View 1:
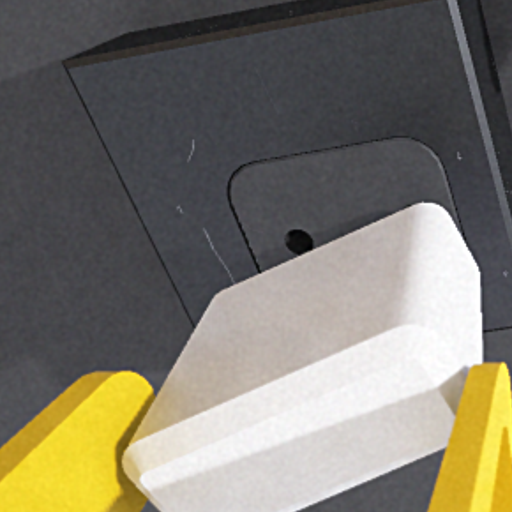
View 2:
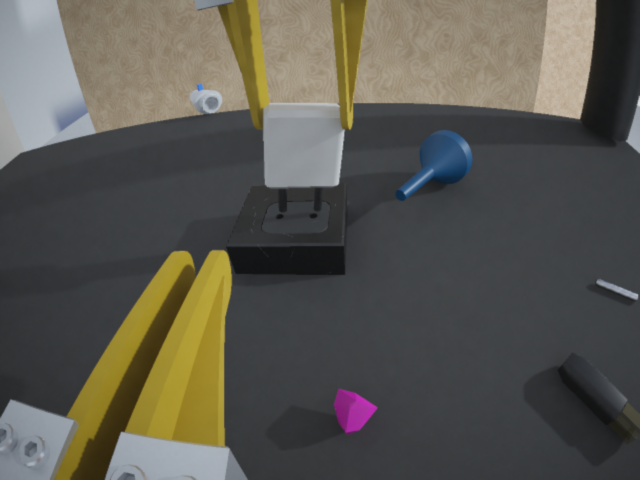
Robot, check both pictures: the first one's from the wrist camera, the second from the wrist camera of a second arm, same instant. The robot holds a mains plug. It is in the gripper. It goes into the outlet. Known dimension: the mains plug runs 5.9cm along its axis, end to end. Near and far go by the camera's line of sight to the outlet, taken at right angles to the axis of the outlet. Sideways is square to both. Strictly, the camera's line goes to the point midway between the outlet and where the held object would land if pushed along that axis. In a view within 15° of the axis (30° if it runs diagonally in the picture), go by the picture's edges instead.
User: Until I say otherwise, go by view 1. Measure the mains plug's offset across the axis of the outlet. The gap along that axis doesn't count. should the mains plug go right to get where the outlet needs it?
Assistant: no
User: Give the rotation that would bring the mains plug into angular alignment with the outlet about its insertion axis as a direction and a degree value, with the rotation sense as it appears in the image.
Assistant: clockwise 12 deg
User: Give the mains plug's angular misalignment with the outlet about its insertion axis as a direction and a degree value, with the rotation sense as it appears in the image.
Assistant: anticlockwise 12 deg
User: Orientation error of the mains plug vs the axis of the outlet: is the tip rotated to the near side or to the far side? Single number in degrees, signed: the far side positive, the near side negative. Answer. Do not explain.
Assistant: +6
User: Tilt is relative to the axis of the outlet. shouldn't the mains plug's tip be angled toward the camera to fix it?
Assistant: yes
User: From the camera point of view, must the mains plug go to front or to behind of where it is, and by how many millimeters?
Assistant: To behind, 2 mm
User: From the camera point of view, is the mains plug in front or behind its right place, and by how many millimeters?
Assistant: In front, 2 mm
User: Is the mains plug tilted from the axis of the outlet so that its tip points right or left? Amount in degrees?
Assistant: 6° left
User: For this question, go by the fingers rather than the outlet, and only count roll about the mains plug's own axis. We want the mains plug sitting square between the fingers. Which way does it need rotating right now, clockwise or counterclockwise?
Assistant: It needs rotating clockwise, by 21°.
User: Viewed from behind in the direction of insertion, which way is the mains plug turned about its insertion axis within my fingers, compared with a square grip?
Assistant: Anticlockwise
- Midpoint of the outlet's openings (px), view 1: (352, 233)
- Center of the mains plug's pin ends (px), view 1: (361, 239)
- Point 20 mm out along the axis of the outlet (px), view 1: (318, 288)
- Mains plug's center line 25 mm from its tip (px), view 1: (343, 307)
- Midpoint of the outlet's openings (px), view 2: (296, 216)
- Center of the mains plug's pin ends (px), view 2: (300, 210)
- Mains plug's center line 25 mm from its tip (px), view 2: (301, 170)
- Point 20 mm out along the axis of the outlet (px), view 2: (291, 185)
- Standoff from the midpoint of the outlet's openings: 4 mm
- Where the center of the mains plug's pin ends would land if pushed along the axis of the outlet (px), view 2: (301, 215)
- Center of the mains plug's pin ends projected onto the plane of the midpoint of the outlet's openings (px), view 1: (367, 229)
